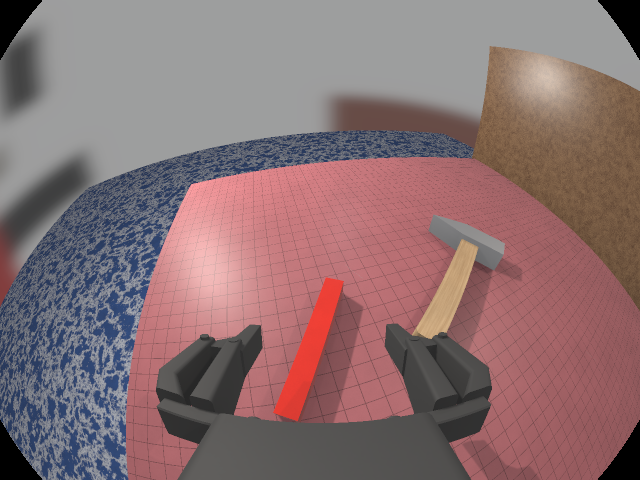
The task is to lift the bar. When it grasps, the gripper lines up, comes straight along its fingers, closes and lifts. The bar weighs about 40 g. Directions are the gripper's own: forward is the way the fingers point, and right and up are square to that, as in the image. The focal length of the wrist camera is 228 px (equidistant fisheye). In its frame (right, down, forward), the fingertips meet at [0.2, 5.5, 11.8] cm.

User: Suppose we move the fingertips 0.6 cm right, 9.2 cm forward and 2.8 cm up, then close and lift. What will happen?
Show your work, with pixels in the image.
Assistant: Open fingertips: [292, 268] and [367, 267]
Their height above the table: 3.1 cm
Way in: clear.
Between the pads: nothing. They close 0.8 cm to the side of it.
Answer: The fingers miss it, and close on air.
